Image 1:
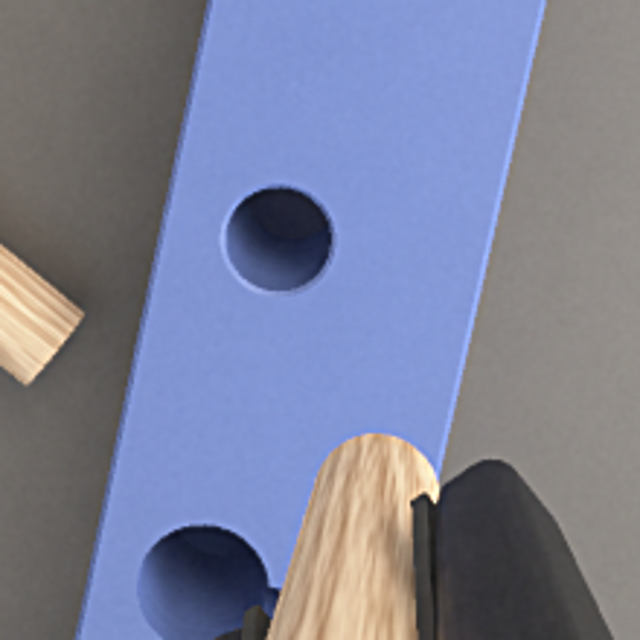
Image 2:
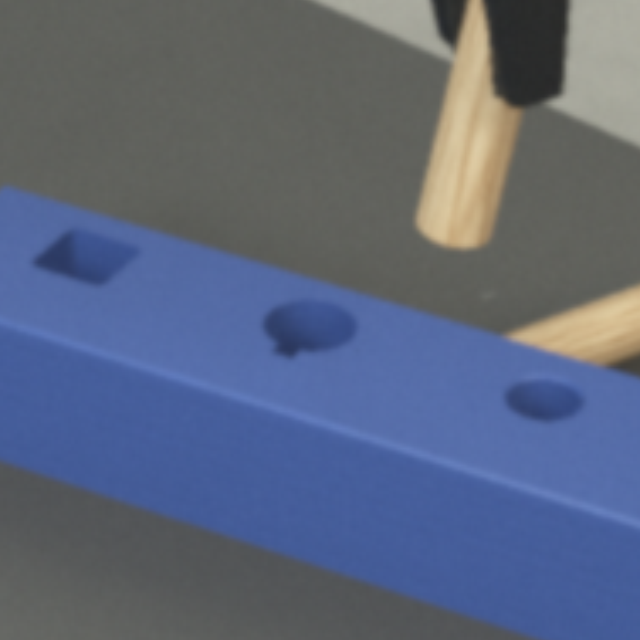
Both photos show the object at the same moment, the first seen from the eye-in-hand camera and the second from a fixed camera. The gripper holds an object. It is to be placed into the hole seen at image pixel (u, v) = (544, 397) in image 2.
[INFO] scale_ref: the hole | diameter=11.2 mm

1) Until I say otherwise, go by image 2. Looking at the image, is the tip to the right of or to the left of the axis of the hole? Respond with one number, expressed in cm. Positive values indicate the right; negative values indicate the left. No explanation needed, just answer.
-1.45
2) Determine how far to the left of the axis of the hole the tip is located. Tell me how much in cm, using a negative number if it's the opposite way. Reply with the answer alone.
+1.45
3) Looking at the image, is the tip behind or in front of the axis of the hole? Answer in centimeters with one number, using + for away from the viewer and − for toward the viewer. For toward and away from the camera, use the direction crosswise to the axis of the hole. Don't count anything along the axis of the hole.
-0.83
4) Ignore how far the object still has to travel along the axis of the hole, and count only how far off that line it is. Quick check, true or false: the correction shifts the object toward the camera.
False
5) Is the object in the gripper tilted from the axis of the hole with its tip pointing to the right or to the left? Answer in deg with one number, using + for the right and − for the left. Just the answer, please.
-9
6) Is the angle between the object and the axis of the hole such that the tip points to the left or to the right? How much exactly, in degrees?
left, 9°
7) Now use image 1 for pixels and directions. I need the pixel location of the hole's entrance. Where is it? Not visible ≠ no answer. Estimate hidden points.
x=277, y=240
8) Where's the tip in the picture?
x=376, y=498
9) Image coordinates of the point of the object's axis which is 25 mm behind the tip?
x=360, y=605
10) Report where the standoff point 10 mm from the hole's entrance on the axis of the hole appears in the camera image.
x=269, y=267
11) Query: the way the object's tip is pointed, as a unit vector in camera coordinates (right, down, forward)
[0.05, 0.09, 0.99]
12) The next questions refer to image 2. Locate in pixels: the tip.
x=453, y=226
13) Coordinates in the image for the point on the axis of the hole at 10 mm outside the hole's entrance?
x=548, y=340
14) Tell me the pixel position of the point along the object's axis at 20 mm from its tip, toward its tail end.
x=484, y=103
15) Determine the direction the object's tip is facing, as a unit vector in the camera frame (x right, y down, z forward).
[-0.23, 0.80, 0.55]
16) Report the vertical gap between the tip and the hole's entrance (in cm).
3.30 cm
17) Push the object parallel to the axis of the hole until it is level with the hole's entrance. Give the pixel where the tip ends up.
x=442, y=422
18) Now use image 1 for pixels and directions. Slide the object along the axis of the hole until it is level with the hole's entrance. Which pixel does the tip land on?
x=381, y=360
